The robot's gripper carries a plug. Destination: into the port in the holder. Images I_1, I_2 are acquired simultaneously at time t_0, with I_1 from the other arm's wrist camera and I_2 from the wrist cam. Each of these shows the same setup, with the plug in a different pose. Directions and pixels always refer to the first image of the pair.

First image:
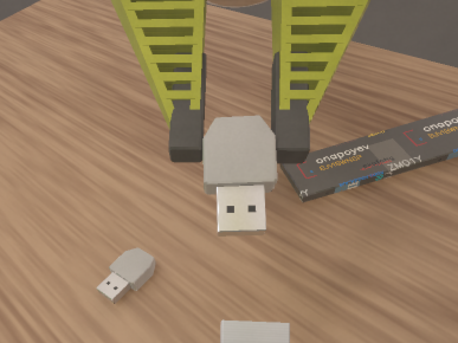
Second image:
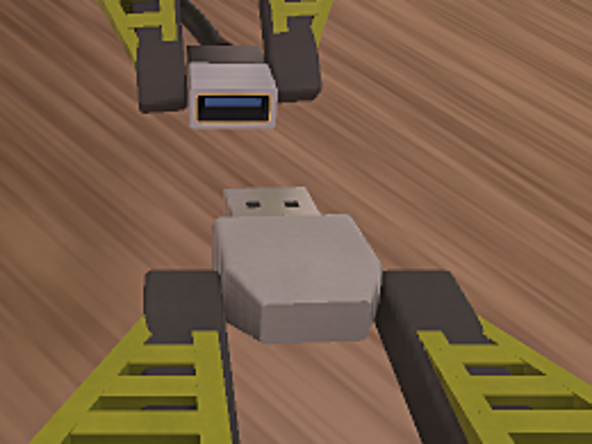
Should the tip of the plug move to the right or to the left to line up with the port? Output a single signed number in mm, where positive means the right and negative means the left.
3.2
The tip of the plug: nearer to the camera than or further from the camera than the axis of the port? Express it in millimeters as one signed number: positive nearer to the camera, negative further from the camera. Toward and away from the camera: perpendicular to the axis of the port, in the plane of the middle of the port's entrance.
-4.7
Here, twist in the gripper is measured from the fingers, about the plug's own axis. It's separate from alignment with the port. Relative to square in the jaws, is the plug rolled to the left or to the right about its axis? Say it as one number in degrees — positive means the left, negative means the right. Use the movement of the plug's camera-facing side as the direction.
0
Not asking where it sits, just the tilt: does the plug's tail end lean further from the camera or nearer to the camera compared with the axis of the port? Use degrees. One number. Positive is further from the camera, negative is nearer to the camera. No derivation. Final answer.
-4
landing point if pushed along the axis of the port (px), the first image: x=239, y=325

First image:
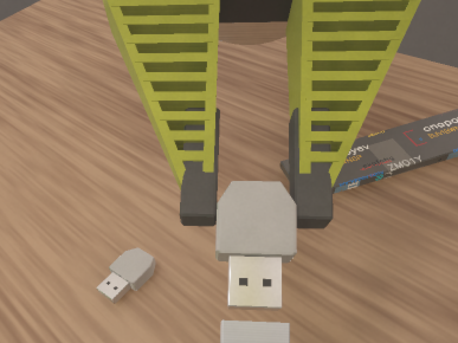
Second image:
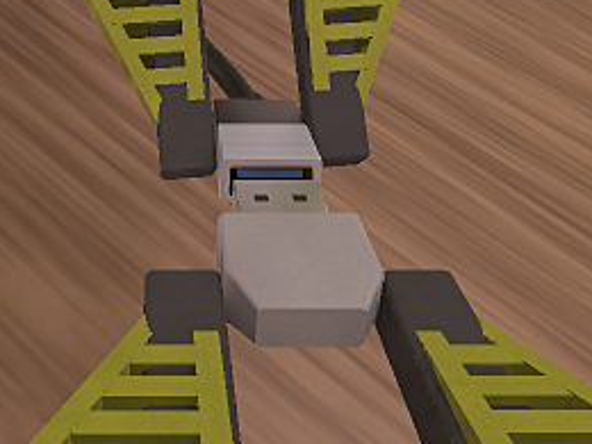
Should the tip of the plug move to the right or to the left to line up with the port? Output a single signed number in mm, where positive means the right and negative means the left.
0.0
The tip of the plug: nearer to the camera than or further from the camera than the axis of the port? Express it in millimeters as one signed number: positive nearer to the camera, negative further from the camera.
0.0
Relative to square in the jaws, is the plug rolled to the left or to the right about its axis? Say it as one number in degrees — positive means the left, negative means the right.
0
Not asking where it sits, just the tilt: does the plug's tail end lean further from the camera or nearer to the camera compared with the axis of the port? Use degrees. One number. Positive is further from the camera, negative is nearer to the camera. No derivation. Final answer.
0
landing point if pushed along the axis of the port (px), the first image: x=253, y=323

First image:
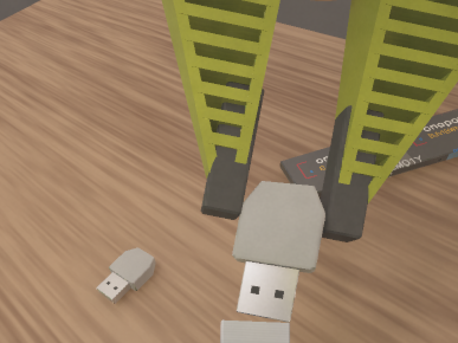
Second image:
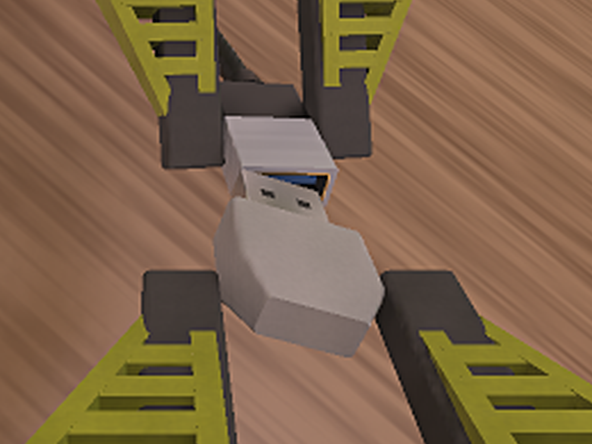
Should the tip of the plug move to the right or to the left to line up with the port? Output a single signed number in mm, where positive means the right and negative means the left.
-2.1
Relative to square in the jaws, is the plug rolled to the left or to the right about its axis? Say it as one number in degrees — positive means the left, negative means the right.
18
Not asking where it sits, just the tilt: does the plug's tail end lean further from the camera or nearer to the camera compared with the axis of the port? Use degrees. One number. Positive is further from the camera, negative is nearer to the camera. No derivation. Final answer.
-9
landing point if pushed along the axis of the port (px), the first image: x=263, y=323

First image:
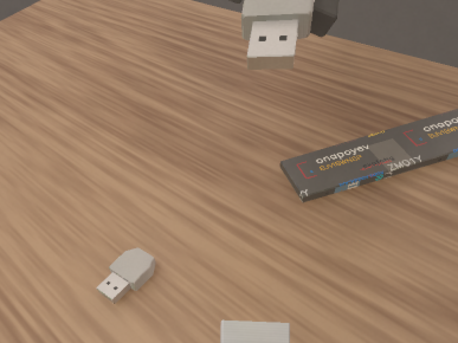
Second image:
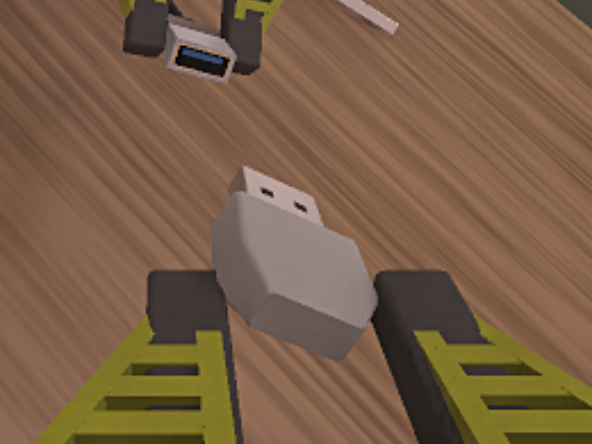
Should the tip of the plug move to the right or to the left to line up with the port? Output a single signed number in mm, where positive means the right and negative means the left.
-3.5
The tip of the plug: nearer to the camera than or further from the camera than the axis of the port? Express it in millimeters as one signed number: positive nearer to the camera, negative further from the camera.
0.2
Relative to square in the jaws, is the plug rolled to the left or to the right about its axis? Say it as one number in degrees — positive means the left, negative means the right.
26
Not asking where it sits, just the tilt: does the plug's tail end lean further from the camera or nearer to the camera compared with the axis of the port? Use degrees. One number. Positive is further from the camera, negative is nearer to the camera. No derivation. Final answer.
5
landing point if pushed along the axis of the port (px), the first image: x=269, y=323

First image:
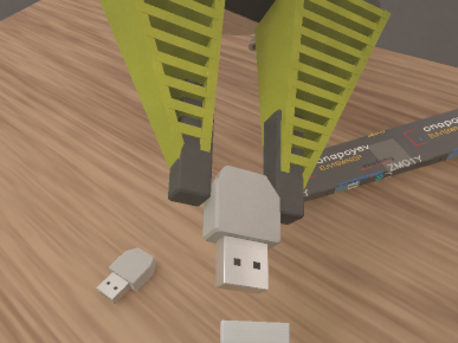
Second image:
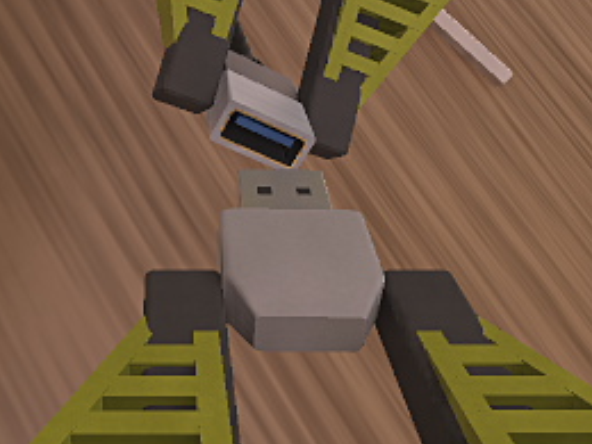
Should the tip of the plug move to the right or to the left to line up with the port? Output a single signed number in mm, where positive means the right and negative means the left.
2.7
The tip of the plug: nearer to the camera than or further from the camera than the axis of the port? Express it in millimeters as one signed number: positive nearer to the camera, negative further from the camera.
-1.7
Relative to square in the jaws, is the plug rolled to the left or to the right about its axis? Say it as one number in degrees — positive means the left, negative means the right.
0
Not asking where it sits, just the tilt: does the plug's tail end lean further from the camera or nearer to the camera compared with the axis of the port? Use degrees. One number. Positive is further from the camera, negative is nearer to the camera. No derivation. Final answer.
3
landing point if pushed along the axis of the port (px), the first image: x=241, y=323

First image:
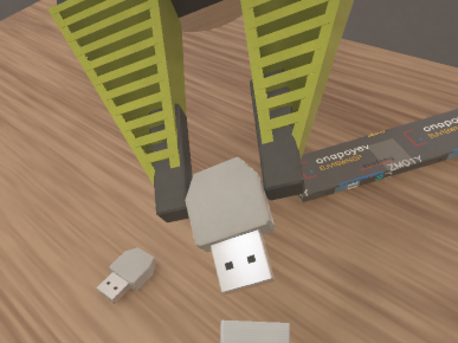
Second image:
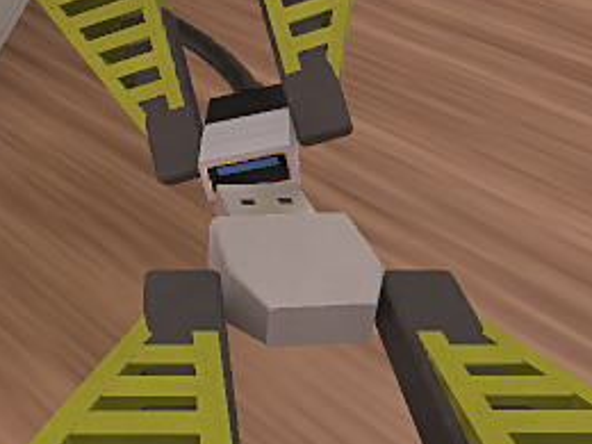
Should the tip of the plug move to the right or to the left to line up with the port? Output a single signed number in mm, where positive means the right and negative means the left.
1.3
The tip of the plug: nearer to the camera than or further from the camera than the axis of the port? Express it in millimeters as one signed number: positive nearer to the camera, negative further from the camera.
0.7
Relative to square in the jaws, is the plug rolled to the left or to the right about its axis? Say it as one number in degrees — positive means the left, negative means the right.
2
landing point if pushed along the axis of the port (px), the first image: x=247, y=322
